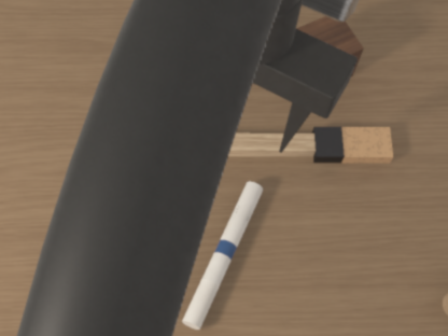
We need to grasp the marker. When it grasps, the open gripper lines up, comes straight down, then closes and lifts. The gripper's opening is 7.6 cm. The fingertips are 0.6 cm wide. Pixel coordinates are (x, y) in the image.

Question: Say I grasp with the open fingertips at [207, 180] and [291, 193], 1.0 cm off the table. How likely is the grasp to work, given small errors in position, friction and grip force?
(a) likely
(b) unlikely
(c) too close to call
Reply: c
